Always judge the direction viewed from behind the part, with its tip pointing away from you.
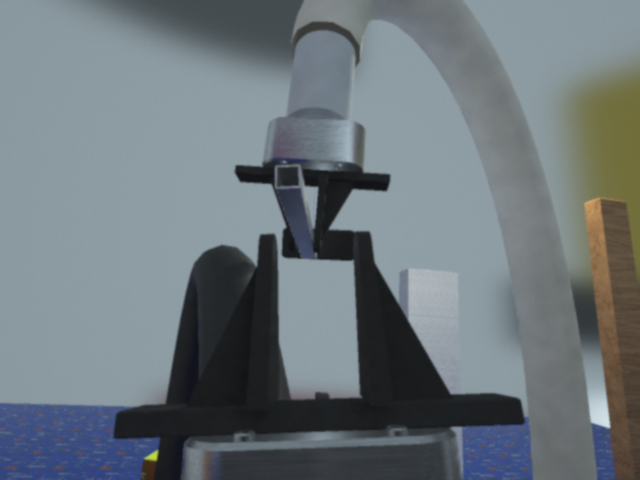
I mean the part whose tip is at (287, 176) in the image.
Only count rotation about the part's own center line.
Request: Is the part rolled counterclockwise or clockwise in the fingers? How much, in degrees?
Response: Clockwise, 7 degrees
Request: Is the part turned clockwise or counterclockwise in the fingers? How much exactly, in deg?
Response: Clockwise, 7 degrees
